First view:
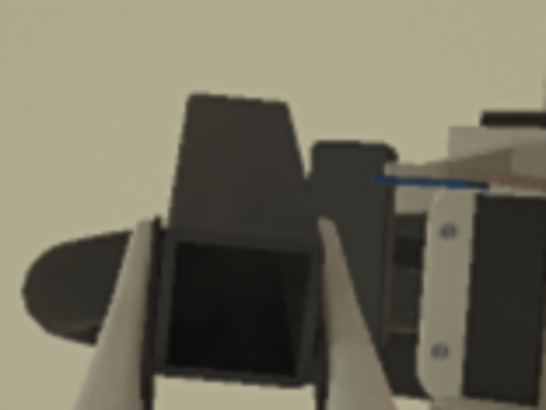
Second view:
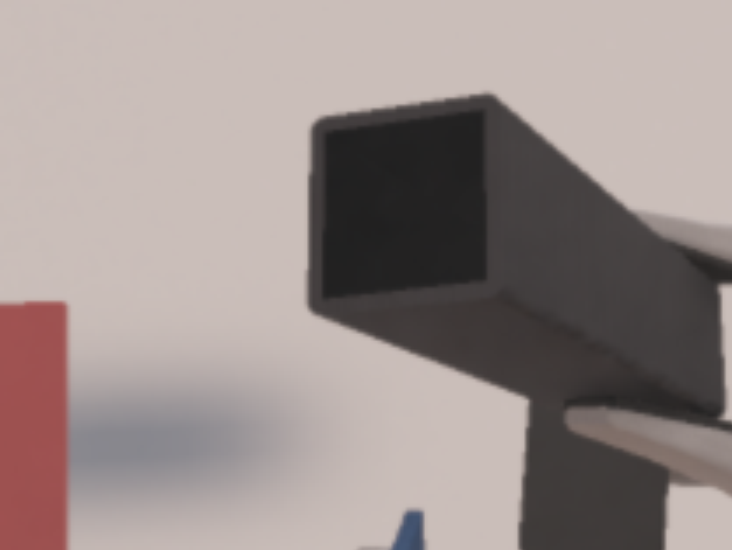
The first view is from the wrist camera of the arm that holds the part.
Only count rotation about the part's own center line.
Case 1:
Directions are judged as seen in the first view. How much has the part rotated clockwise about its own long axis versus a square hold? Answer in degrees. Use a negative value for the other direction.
6

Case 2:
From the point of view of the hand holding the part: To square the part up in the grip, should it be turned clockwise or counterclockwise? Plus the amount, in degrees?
Counterclockwise, 6°

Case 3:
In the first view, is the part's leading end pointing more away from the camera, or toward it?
Away

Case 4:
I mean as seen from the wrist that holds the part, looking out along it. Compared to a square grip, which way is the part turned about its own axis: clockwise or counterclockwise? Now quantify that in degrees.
Clockwise, 6°
